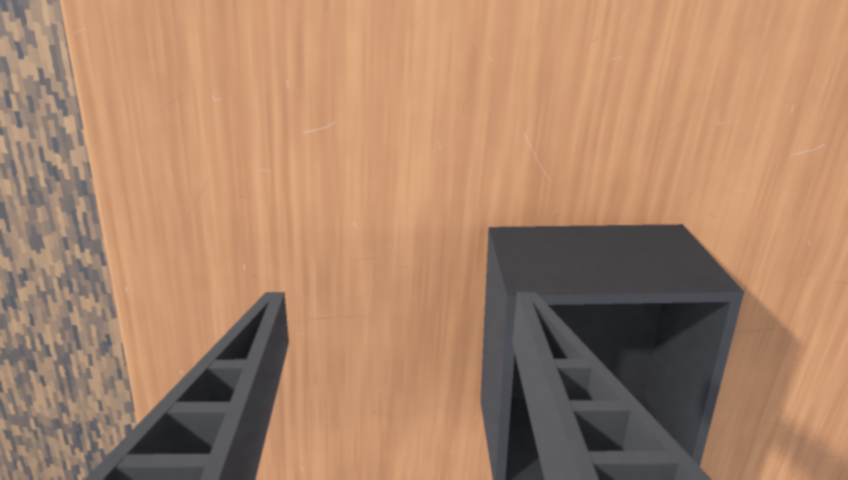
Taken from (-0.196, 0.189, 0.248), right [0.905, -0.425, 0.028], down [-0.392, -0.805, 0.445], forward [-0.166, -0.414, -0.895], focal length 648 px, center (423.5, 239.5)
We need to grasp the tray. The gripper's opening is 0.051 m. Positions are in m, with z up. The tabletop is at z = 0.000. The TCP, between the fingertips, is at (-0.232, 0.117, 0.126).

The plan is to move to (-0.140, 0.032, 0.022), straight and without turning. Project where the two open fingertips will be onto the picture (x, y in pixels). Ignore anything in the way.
(638, 249) and (764, 250)

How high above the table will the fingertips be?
0.022 m

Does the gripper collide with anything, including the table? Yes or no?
Yes

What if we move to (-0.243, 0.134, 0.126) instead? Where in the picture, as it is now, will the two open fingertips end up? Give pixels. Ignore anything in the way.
(201, 277) and (438, 277)

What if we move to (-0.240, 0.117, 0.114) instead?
(264, 304) and (476, 305)

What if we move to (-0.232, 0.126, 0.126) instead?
(265, 285) and (499, 285)

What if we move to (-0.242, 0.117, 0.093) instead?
(272, 265) and (460, 266)
